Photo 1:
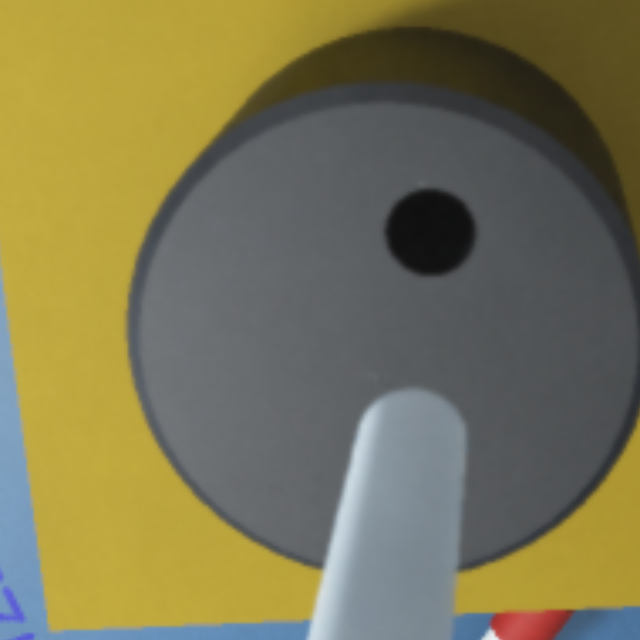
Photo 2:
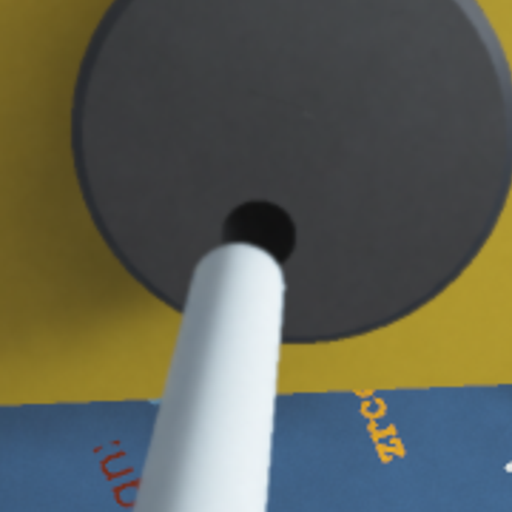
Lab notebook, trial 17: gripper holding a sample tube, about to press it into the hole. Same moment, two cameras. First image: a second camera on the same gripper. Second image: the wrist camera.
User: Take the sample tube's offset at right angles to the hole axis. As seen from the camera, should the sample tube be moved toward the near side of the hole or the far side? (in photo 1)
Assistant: near
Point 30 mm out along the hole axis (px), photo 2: (244, 335)
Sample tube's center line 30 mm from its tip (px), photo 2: (213, 430)
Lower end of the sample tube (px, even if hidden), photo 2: (238, 283)
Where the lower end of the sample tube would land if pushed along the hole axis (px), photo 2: (255, 177)
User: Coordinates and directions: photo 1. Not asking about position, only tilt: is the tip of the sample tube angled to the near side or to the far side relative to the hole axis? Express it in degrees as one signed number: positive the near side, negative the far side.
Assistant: 0.0
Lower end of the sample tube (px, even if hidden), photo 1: (413, 434)
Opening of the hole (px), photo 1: (430, 232)
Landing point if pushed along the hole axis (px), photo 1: (434, 303)
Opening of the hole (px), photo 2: (258, 236)
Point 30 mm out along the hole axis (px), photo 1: (412, 327)
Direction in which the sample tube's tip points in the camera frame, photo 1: [0.00, -0.23, 0.97]
